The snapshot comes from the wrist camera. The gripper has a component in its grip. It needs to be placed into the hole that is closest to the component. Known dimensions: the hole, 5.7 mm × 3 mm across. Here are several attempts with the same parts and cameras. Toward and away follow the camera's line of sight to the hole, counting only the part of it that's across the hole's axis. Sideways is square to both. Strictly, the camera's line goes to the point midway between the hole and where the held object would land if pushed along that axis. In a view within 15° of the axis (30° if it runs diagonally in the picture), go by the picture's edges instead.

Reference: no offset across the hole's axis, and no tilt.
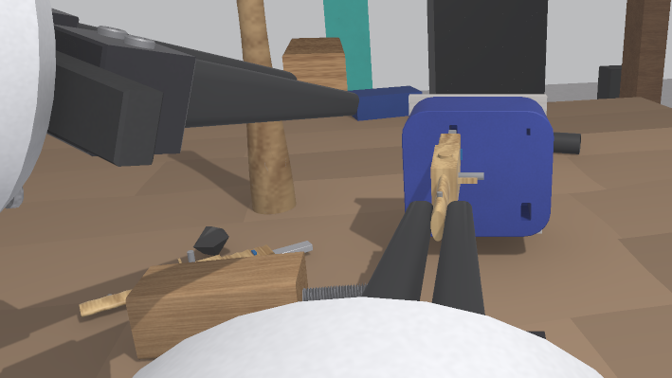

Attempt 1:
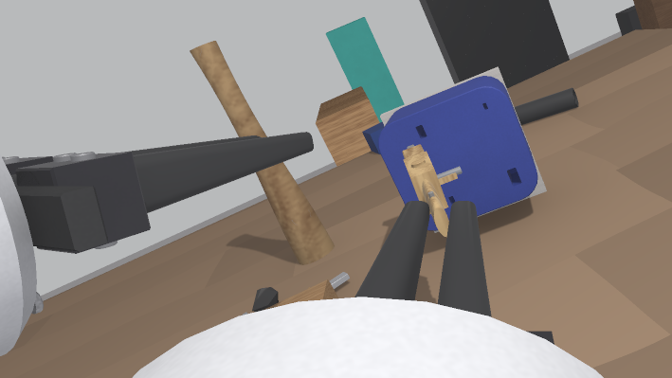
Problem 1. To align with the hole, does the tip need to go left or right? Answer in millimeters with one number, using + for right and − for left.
0
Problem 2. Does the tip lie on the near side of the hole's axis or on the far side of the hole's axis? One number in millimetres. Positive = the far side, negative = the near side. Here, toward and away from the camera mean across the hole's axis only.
+1
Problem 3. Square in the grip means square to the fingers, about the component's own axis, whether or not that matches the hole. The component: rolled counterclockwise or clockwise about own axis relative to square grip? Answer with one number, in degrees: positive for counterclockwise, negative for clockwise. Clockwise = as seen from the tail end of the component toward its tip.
+19
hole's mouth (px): [421, 131]
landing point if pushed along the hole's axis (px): [419, 134]

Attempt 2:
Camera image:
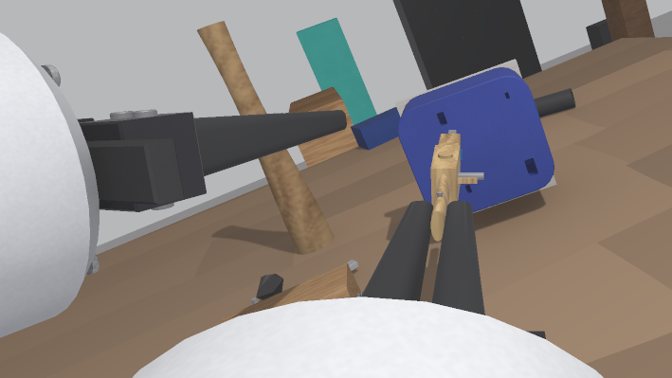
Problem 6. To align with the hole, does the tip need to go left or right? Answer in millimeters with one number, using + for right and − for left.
-4
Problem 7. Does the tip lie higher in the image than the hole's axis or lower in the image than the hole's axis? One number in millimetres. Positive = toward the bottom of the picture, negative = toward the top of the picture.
+1
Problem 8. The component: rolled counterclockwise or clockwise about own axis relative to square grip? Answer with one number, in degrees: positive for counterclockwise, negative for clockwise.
0
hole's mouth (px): [442, 118]
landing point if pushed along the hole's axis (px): [452, 120]

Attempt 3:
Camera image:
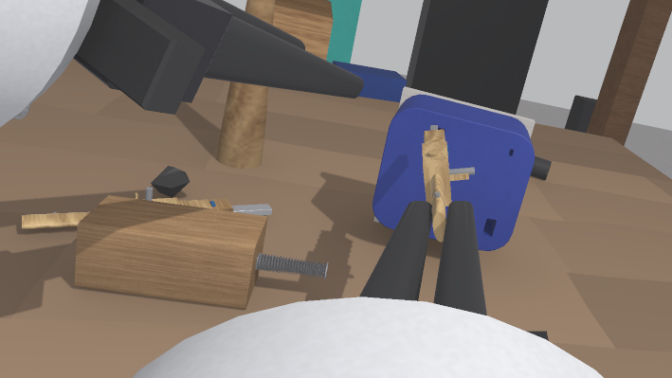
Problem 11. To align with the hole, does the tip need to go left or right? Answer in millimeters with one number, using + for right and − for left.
+2
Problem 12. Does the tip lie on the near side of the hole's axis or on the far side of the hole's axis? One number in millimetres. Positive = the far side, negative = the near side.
-3
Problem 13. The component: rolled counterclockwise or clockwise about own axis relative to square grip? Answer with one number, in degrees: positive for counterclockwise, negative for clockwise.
+4
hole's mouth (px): [440, 134]
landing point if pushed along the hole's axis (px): [436, 125]

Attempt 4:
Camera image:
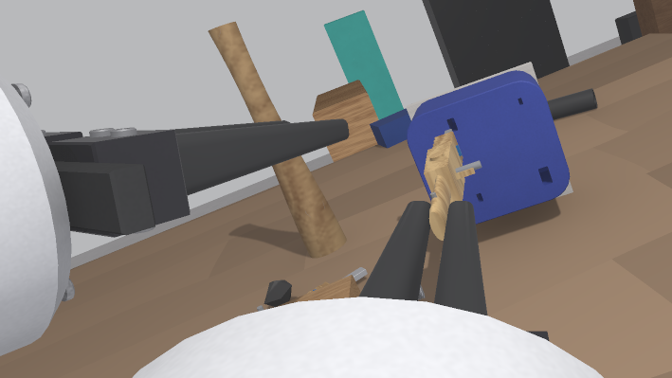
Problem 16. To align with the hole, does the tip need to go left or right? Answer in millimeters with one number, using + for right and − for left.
0
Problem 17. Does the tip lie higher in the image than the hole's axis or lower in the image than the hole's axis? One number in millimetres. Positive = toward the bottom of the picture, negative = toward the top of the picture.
0
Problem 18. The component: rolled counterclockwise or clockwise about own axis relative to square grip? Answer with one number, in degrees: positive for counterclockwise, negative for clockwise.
+19
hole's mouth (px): [452, 125]
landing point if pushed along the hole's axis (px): [452, 125]

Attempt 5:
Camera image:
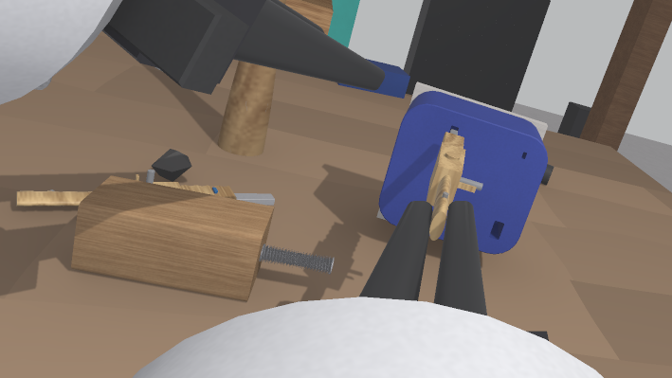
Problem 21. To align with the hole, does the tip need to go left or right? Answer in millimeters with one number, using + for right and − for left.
0
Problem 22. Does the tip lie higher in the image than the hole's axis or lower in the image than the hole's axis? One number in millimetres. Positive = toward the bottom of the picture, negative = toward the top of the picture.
0
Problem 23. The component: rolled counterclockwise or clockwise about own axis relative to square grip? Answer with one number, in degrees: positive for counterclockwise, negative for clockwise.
-18
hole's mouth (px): [453, 133]
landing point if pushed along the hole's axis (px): [453, 133]

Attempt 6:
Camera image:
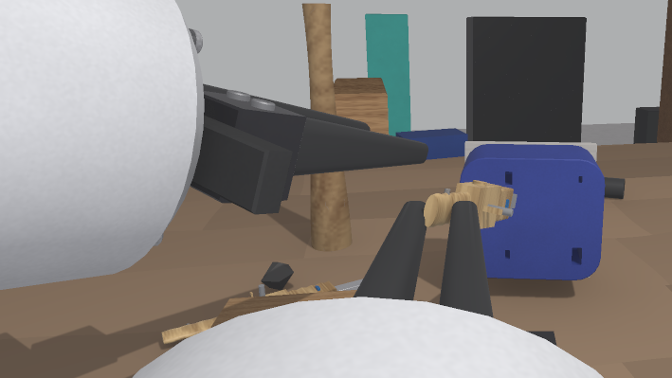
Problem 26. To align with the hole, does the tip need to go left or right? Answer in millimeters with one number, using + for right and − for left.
-2
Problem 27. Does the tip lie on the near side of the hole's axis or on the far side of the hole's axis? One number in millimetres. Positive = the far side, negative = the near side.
+3
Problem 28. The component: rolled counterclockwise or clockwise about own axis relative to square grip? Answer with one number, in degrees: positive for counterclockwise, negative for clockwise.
-11
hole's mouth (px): [508, 178]
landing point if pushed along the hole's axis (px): [512, 186]

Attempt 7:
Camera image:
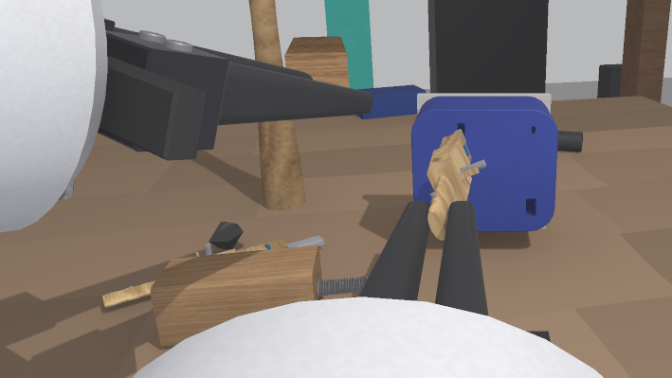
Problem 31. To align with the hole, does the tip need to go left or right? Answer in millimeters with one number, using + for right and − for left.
0
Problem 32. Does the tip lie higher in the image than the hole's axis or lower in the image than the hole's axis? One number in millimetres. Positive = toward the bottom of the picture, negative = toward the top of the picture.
-1
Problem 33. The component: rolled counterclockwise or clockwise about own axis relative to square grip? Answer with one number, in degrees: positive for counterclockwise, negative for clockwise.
+22
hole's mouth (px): [461, 130]
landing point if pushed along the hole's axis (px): [461, 126]
